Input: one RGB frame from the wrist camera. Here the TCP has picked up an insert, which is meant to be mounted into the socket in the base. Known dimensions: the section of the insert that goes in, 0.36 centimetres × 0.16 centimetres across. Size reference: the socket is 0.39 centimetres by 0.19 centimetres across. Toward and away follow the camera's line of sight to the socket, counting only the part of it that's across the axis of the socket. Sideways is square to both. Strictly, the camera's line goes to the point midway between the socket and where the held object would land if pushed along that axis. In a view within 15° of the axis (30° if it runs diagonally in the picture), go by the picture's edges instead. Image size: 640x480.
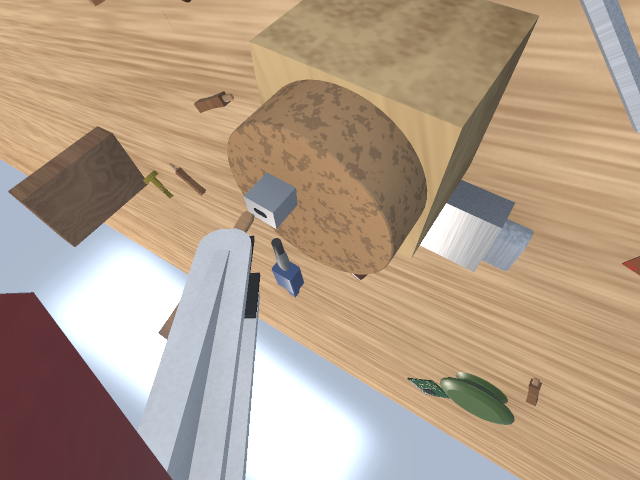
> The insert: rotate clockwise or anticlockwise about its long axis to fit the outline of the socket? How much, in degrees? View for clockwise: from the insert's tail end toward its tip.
Hard to tell from this view: probably between 5.0° clockwise and 27.0° anticlockwise. I'd look again from closer, or from another side.
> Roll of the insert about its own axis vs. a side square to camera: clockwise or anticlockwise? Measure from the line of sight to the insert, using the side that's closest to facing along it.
Anticlockwise
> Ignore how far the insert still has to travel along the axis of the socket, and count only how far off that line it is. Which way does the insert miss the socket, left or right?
left
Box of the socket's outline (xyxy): [254, 208, 266, 217]
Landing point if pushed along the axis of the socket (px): (251, 211)
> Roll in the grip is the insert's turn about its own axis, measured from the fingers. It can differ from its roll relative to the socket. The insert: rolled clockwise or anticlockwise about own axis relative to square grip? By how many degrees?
Unclear from this view: probably between 32.0° clockwise and 1.0° anticlockwise. I'd look again from closer, or from another side.
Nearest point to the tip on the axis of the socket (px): (258, 214)
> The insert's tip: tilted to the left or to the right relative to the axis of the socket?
Left
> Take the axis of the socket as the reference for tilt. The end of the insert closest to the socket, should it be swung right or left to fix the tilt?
It should be swung right.
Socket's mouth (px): (260, 213)
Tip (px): (250, 212)
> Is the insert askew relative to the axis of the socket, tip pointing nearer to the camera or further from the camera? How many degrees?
Nearer, 17.6°
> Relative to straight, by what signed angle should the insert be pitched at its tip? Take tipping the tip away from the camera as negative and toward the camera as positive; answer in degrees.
-17.6°
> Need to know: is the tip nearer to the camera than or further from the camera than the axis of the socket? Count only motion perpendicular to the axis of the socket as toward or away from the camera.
Further
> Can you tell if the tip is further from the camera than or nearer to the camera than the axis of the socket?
Further
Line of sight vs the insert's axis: 86.6°
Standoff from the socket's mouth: 1 mm
